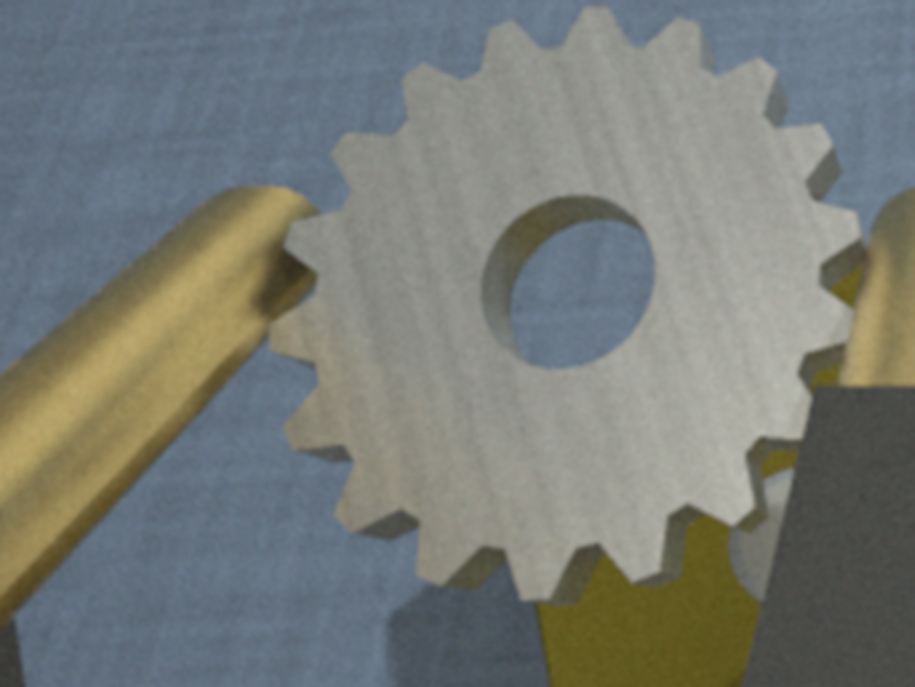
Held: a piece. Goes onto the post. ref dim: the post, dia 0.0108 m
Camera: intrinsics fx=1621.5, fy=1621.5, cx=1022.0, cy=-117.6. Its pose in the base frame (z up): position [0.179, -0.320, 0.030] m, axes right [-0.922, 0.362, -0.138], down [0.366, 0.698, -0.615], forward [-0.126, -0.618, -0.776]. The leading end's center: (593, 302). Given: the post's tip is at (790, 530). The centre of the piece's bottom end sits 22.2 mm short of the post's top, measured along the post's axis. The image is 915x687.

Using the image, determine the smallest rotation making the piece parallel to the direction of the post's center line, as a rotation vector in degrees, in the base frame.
[14, 3, 0]
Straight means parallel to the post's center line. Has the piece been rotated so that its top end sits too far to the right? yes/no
yes
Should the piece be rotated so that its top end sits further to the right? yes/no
no
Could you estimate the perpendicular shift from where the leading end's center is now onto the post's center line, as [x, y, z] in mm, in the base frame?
[-5.9, 13.5, 0.0]
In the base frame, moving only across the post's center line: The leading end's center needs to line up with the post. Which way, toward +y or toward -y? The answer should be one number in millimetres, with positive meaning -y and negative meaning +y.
-13.5
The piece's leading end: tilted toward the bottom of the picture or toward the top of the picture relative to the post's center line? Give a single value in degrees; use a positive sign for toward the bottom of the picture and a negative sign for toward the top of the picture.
-12
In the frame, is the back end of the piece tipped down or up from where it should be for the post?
down
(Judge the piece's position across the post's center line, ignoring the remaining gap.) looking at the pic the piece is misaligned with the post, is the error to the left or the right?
to the left
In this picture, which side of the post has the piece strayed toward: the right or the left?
It has strayed toward the left.
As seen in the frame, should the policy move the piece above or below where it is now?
Below
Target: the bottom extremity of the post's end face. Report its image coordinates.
(785, 584)
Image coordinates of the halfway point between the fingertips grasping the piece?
(603, 239)
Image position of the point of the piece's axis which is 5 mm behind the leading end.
(577, 287)
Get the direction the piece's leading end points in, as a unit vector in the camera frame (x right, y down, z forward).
[0.00, 0.44, 0.90]
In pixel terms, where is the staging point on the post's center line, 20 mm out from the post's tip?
(720, 444)
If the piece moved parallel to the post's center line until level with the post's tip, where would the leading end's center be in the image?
(682, 409)
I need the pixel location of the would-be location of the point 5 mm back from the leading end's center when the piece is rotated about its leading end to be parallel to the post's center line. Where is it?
(569, 273)
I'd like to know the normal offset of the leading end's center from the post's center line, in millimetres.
14.7 mm
